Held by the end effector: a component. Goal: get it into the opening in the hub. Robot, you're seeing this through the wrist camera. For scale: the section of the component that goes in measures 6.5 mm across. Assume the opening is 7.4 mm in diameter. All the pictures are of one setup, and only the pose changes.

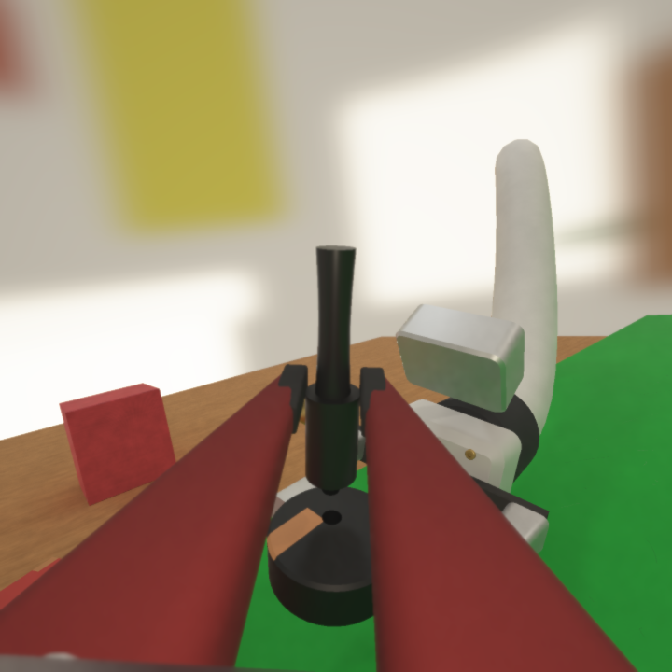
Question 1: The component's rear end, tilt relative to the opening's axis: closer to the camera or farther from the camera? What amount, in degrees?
0.0°

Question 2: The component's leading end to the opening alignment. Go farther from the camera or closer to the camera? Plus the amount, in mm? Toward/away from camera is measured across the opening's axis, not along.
1.3 mm closer
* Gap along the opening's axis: 11.4 mm

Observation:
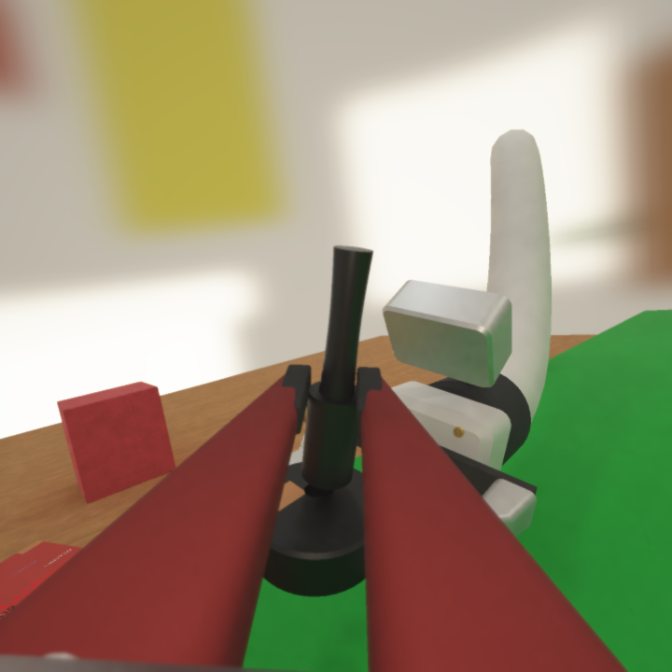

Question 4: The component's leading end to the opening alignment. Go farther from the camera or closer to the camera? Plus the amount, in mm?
0.2 mm farther
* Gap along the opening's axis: 0.4 mm

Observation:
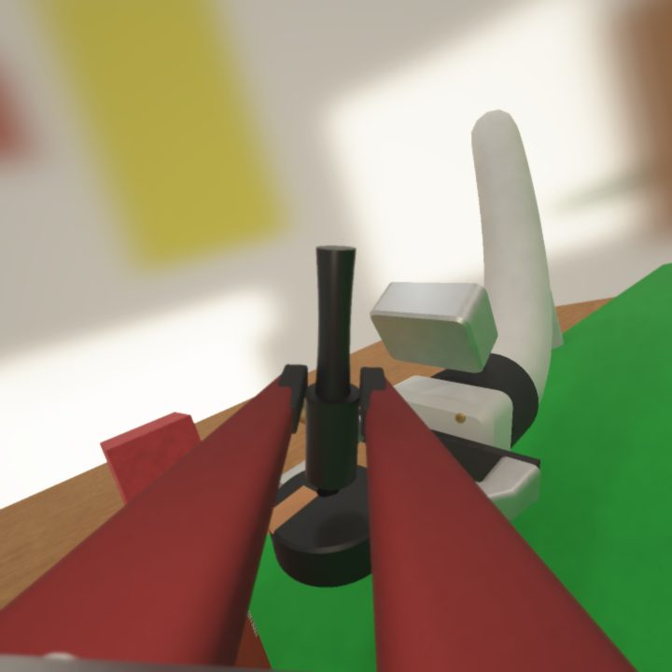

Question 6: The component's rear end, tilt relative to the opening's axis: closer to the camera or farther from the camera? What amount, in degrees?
1.9° closer

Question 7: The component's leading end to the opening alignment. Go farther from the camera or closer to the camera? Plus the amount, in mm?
10.3 mm farther
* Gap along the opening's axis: 8.1 mm

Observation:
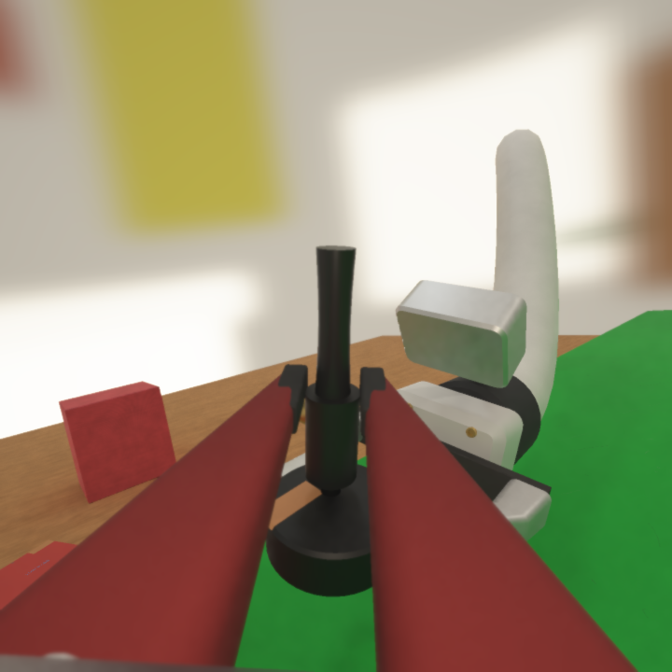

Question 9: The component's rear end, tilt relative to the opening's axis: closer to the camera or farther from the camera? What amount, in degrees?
0.0°

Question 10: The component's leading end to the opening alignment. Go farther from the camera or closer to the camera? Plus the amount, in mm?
0.0 mm
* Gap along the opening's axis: 0.2 mm

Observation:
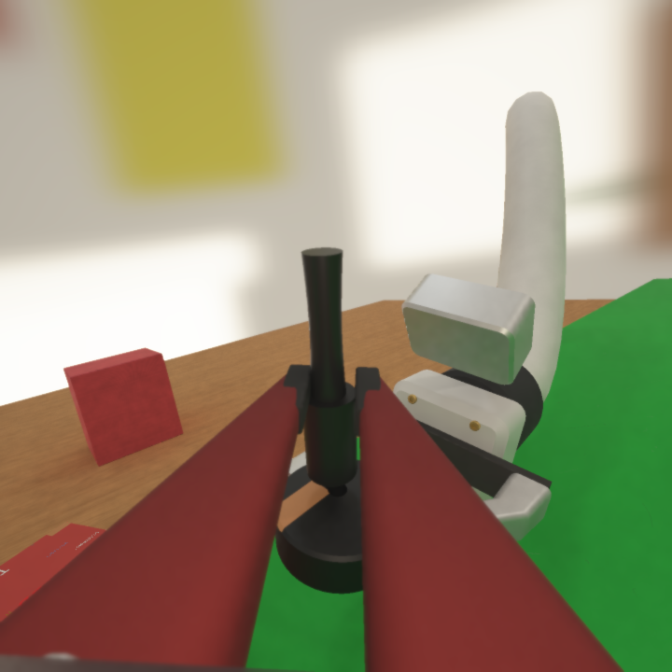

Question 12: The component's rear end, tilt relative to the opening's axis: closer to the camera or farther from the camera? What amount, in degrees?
0.3° farther

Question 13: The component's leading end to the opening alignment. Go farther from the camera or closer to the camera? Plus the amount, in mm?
0.2 mm closer
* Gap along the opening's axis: 2.4 mm

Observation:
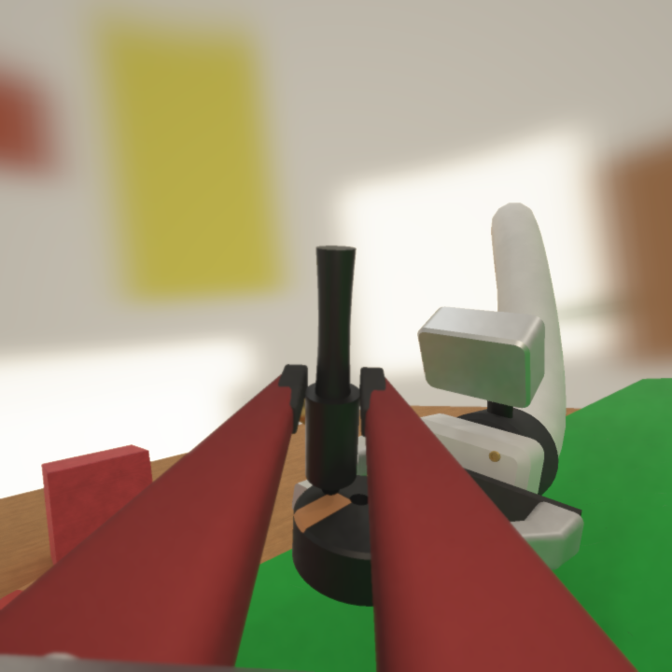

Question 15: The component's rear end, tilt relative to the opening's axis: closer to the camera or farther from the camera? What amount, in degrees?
10.0° closer

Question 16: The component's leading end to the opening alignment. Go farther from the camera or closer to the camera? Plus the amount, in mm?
3.7 mm closer
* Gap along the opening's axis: 0.8 mm

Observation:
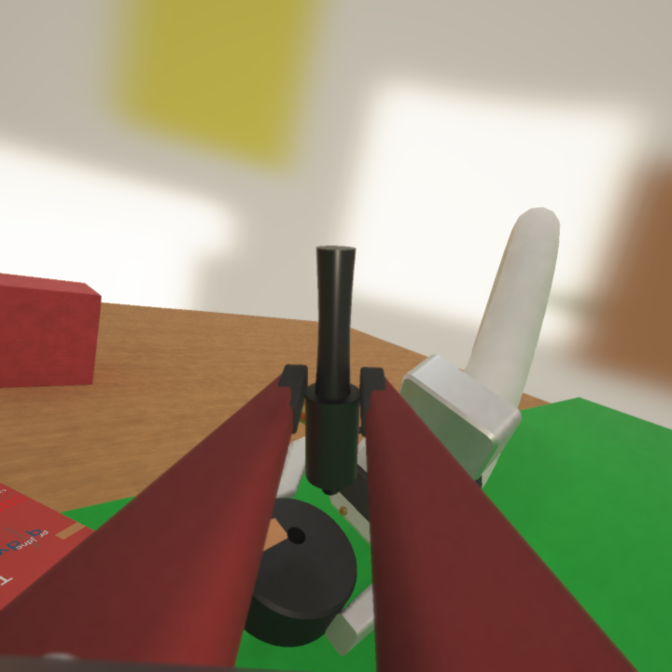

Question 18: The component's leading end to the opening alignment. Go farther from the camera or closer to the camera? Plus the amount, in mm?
4.4 mm closer
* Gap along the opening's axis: 22.5 mm
